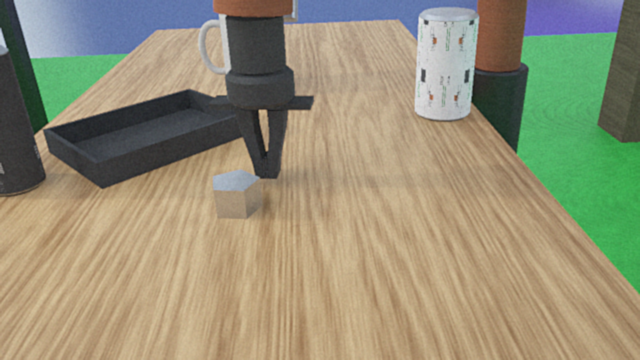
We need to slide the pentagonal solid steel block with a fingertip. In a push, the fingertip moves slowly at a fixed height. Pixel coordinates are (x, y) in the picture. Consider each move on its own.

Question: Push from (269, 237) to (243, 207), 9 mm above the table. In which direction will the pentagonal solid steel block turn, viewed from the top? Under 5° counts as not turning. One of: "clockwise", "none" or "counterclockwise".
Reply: none

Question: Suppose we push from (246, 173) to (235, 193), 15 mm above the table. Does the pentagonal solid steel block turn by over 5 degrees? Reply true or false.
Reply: false

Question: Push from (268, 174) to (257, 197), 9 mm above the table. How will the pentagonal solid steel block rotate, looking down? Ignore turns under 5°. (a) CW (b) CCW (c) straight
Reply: a
